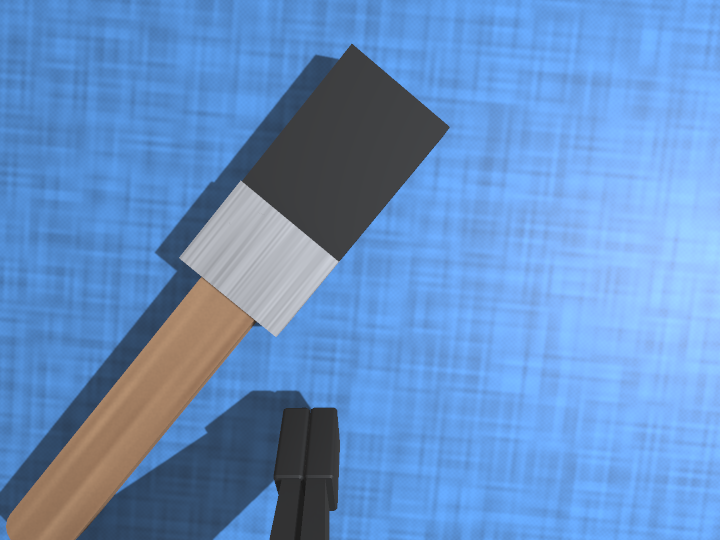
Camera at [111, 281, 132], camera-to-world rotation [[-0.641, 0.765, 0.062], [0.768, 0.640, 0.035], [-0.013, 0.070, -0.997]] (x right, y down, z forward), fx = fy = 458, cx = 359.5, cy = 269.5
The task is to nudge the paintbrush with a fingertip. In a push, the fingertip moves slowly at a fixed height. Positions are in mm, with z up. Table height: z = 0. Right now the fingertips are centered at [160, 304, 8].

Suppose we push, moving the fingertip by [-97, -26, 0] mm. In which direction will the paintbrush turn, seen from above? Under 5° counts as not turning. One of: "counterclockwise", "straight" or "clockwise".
straight

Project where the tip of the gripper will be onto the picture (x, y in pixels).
[470, 92]

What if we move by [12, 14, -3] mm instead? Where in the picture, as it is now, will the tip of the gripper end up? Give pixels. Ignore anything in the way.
[323, 484]

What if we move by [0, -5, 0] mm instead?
[298, 414]
